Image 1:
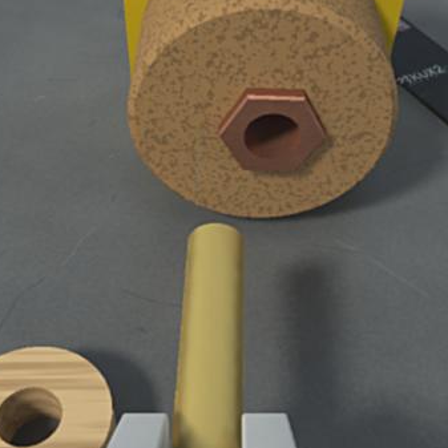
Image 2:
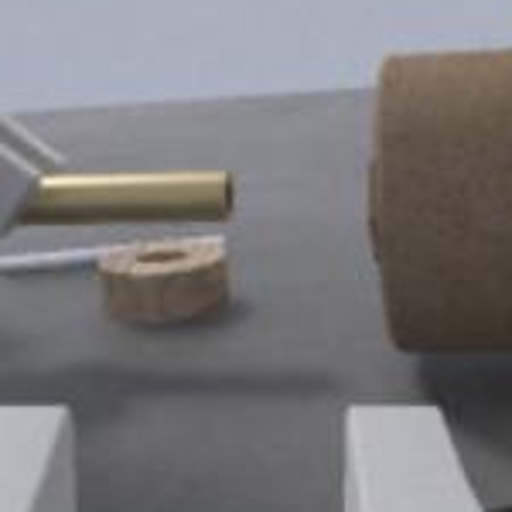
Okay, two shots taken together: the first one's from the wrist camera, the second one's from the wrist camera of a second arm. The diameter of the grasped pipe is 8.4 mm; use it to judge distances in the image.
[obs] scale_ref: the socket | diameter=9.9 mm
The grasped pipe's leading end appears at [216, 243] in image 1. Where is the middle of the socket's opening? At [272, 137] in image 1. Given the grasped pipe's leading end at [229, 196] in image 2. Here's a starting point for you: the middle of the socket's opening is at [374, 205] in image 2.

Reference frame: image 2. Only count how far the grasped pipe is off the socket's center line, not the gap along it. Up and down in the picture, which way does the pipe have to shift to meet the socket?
Down

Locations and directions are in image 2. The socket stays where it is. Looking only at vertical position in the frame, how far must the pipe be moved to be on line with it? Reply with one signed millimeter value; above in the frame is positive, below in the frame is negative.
-2 mm

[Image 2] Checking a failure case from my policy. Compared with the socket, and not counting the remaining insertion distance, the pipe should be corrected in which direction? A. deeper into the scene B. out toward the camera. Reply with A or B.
B

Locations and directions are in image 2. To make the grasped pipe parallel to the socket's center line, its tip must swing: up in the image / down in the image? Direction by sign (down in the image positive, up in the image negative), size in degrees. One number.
-1

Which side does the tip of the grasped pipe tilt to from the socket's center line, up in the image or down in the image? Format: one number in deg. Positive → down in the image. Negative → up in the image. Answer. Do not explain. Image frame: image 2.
+1
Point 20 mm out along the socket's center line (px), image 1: [276, 221]
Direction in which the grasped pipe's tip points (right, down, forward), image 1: [0.01, -0.76, 0.65]
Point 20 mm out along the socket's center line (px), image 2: [250, 210]
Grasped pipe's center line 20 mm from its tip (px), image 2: [114, 199]
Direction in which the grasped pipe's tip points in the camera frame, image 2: [0.98, -0.04, -0.19]
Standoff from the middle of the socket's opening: 25 mm
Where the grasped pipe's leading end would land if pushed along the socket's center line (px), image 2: [379, 190]
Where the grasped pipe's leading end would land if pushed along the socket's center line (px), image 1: [219, 133]
